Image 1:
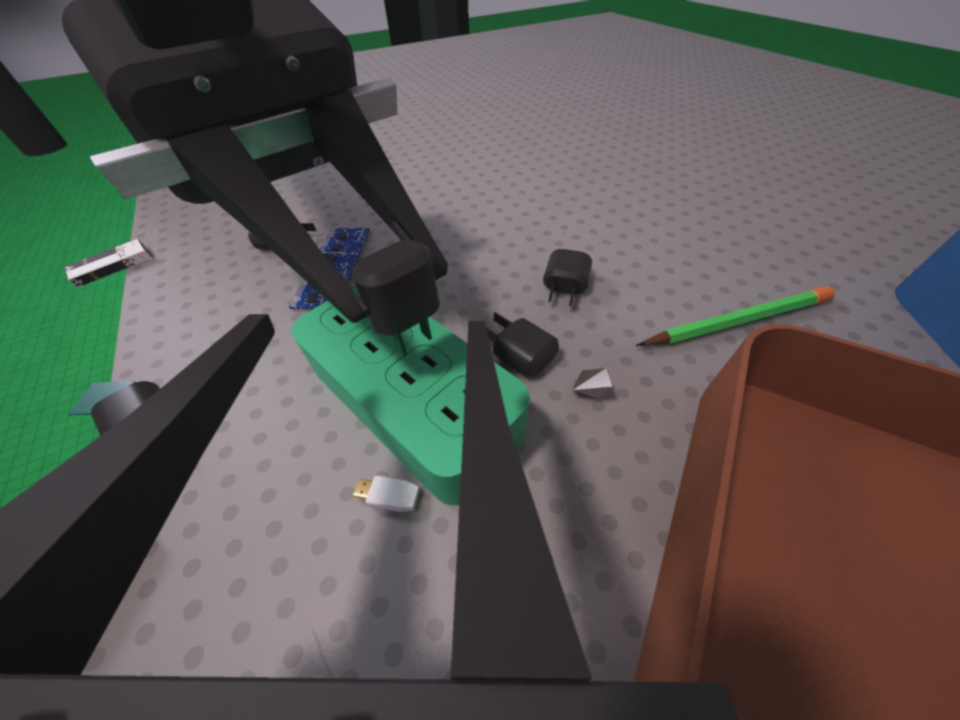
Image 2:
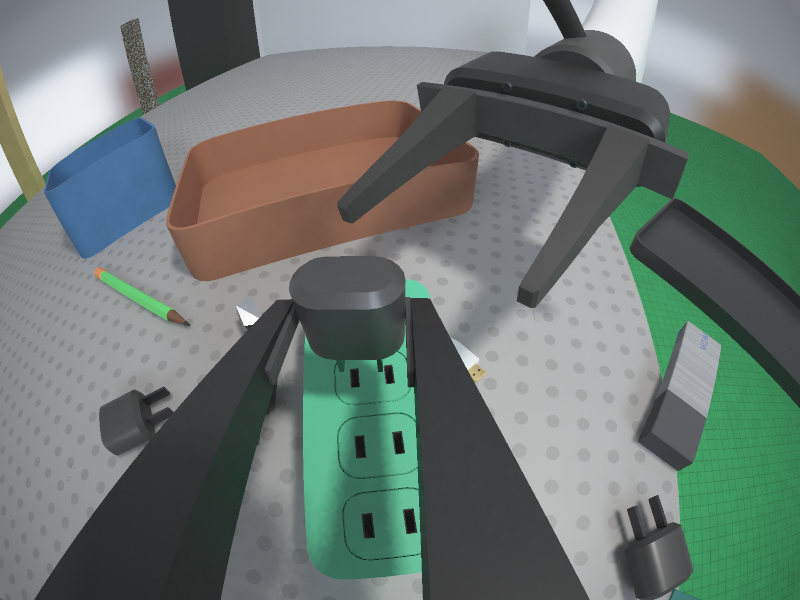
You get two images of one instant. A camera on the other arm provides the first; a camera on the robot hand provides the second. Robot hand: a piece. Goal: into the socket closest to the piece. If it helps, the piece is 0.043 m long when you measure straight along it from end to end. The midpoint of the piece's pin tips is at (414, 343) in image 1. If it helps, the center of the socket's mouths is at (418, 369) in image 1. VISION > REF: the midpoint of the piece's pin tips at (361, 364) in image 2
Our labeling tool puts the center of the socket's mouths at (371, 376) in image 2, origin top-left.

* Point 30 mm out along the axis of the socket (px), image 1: (406, 322)

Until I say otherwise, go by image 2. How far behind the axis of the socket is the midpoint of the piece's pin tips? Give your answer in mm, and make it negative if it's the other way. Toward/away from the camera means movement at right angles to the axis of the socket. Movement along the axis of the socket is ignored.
-2.5

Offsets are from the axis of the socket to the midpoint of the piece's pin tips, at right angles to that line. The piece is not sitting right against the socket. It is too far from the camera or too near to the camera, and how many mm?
Too near to the camera, by 2.5 mm.
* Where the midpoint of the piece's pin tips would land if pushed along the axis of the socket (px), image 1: (419, 362)
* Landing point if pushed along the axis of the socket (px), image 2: (365, 383)

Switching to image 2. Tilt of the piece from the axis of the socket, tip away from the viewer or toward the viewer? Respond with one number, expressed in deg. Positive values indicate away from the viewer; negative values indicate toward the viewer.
2

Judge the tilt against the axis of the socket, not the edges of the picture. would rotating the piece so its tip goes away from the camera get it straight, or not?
no
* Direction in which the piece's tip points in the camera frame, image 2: [0.00, 0.65, 0.76]

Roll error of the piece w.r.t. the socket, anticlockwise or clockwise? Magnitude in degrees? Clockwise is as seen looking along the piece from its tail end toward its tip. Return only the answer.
Clockwise, 7 degrees
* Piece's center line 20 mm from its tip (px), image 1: (404, 308)
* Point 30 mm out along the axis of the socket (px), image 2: (364, 326)
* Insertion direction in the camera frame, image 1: [0.03, 0.62, 0.78]

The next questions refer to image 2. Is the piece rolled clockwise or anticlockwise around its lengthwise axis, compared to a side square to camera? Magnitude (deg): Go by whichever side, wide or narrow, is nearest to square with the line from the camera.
Clockwise, 13 degrees
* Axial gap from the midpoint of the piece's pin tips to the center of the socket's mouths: 13.2 mm
